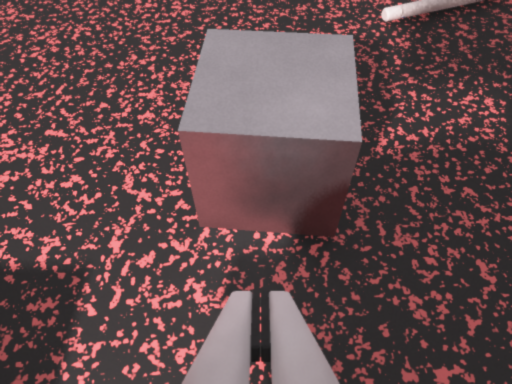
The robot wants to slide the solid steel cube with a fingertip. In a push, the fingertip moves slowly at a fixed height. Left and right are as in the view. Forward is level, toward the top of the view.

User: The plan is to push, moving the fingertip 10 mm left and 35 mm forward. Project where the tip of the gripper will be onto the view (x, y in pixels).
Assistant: (232, 203)

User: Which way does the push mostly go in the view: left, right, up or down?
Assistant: up

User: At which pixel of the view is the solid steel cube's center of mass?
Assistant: (272, 135)

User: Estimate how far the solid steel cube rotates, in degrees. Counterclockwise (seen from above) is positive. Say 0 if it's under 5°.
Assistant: -7

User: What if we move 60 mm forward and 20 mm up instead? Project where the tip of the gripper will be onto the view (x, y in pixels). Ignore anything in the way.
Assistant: (259, 115)

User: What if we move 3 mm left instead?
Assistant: (251, 296)
